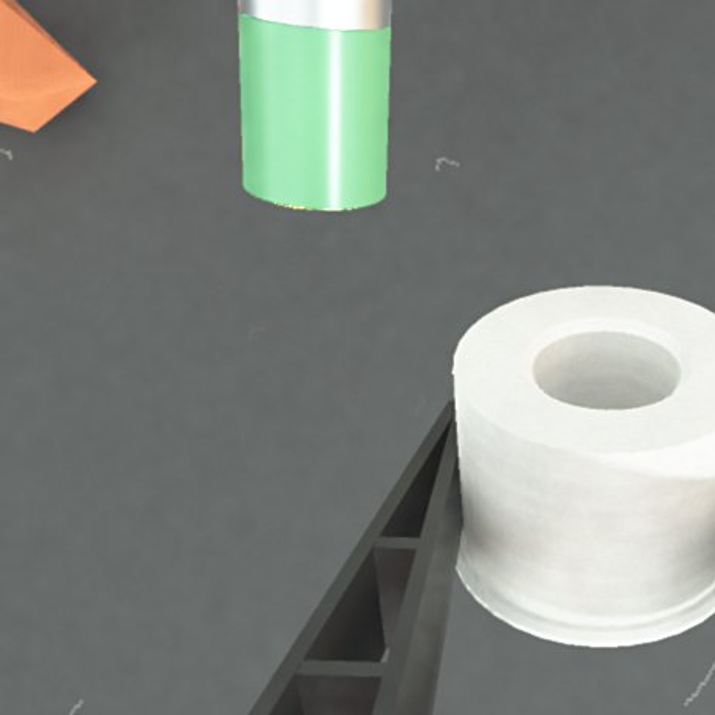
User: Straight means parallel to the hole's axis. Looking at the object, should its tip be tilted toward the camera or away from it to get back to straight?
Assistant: away
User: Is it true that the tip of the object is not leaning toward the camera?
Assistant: No
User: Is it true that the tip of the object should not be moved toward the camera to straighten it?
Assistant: Yes
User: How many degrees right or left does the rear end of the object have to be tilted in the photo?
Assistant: 7° left.
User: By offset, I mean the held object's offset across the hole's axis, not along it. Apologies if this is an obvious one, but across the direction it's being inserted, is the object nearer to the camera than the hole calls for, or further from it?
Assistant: further
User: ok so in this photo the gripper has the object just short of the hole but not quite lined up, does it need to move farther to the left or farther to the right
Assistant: farther to the right
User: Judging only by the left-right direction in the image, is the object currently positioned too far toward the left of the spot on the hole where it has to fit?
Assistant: Yes
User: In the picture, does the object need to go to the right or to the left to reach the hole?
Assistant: It needs to go to the right.
